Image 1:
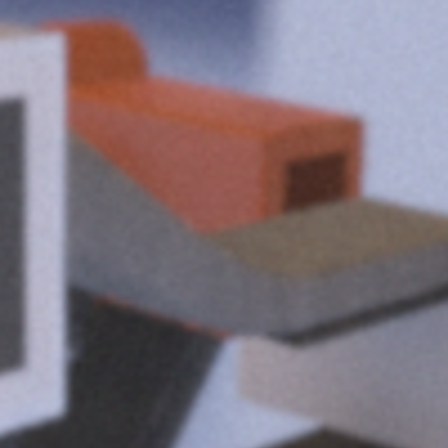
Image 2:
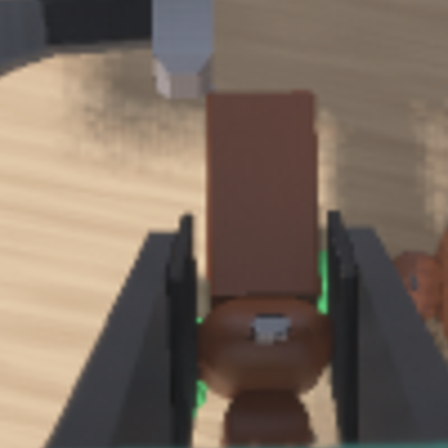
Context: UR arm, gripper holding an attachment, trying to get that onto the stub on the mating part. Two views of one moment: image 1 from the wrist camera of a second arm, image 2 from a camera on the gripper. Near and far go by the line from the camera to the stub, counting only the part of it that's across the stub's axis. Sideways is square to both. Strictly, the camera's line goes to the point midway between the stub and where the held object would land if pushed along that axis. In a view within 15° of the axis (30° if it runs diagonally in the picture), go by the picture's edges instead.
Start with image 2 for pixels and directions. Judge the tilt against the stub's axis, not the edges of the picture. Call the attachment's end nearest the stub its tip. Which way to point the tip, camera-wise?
Away from the camera.

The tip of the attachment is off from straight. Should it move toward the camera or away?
away

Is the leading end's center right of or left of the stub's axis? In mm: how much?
Right, 8 mm

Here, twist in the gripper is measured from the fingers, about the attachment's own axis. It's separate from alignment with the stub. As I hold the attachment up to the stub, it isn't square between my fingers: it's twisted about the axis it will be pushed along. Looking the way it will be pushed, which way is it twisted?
Clockwise

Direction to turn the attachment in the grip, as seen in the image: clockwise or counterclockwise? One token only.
counterclockwise

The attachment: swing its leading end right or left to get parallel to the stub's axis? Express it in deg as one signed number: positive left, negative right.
0

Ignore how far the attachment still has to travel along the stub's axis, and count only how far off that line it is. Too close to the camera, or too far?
Too far.

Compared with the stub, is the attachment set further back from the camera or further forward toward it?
Further back

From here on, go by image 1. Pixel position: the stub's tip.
(254, 309)

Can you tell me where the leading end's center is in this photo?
(313, 228)

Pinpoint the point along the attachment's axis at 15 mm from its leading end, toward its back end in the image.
(175, 192)

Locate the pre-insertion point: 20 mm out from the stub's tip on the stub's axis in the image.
(67, 261)

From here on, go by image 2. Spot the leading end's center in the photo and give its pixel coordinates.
(258, 115)

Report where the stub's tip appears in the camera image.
(184, 86)

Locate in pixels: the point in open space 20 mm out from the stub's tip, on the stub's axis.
(185, 256)

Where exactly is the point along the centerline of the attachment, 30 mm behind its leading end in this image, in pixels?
(263, 372)

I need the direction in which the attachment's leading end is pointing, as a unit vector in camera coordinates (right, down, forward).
[-0.02, -0.97, 0.22]

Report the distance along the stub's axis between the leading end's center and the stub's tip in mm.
2 mm

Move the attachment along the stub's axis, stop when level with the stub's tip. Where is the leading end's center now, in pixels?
(257, 99)

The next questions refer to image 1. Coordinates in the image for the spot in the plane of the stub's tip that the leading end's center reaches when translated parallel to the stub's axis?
(332, 232)
